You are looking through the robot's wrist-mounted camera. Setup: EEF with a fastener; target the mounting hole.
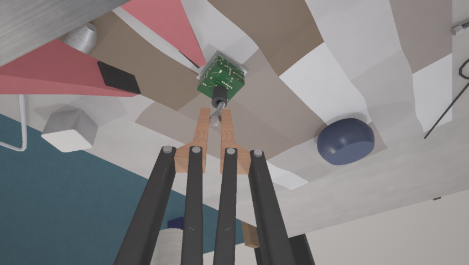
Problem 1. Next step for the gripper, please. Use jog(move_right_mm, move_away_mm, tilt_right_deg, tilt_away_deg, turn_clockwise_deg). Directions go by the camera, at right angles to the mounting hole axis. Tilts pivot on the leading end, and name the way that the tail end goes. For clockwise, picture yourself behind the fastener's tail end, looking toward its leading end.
jog(-2.4, 0.6, 10, 11, 0)
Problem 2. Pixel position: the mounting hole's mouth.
(219, 103)
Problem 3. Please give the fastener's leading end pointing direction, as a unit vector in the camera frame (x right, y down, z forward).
[0.15, -0.54, 0.83]
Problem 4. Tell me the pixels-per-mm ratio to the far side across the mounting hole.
1.0
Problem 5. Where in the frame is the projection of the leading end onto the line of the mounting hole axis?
(219, 104)
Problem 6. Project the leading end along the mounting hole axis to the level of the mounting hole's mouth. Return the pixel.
(222, 103)
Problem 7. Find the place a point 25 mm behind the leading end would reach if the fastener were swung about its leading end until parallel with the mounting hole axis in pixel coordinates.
(220, 125)
